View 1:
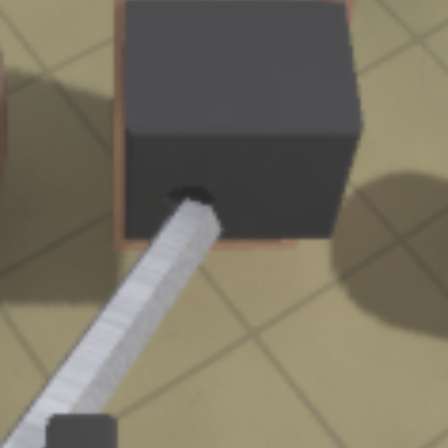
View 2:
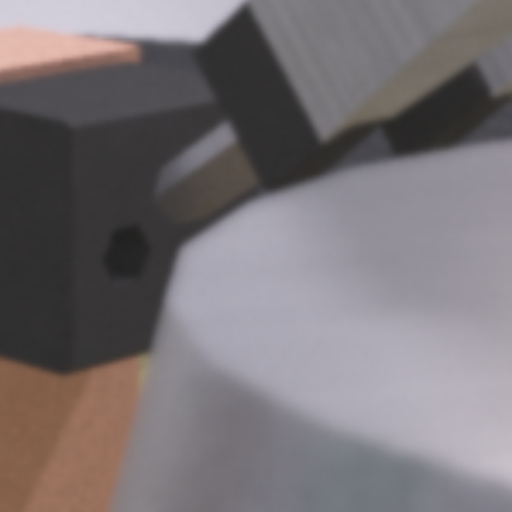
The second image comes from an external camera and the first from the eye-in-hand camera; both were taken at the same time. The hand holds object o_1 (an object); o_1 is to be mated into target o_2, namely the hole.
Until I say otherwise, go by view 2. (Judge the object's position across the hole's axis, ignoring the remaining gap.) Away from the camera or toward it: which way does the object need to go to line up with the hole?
away
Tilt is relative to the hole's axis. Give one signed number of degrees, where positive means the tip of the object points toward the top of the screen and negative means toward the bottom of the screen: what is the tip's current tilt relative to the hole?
-15
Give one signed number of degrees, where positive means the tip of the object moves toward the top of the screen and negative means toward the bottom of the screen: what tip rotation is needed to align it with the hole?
15
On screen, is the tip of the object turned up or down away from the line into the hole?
down
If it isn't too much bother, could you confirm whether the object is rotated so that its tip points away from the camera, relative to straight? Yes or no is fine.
Yes
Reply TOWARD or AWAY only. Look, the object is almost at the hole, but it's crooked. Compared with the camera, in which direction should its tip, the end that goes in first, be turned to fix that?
TOWARD
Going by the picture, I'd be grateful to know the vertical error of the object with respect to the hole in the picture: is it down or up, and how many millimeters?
Up, 8 mm
